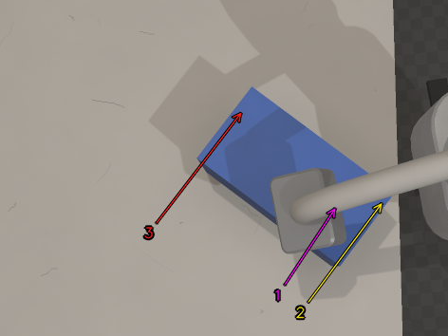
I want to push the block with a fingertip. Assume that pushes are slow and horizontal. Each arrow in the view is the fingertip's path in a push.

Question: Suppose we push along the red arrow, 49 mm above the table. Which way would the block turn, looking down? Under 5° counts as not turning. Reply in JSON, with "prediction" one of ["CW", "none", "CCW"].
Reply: {"prediction": "CW"}

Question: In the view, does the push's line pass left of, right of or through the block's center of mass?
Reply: Left of it

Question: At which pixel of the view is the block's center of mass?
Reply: (293, 181)

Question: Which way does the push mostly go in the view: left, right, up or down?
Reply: up
